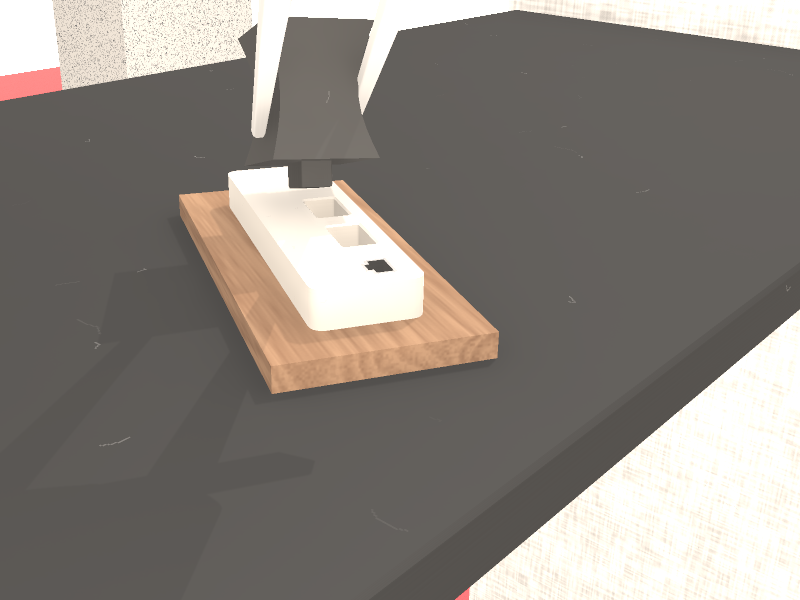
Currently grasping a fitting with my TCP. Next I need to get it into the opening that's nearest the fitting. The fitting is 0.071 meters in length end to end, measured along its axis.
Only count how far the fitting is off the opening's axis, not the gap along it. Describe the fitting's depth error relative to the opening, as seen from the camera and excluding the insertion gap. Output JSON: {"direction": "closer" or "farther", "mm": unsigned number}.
{"direction": "closer", "mm": 2.1}
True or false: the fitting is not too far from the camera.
True
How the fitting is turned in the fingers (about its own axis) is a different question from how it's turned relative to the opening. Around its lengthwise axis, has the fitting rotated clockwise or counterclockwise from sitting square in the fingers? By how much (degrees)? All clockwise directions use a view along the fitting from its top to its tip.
0°
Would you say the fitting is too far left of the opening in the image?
Yes
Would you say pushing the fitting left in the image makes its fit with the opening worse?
Yes
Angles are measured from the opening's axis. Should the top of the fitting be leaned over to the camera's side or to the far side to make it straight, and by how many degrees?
To the camera's side, 19 degrees.
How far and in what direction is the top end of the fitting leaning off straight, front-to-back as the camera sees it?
19° away from the camera
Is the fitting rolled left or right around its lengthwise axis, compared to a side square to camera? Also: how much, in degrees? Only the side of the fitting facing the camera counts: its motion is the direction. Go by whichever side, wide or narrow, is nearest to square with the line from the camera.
right, 16°
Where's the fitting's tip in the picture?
(310, 187)
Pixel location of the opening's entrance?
(326, 206)
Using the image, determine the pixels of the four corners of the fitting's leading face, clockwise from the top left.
(289, 188), (302, 187), (332, 186), (317, 187)
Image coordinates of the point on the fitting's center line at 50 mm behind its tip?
(305, 76)
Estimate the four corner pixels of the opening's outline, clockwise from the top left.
(302, 199), (333, 196), (350, 214), (318, 217)
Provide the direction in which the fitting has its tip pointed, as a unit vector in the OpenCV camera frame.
[0.03, 0.99, 0.09]
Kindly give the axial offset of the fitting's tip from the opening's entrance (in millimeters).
10.0 mm
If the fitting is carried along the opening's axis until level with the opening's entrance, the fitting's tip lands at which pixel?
(310, 208)
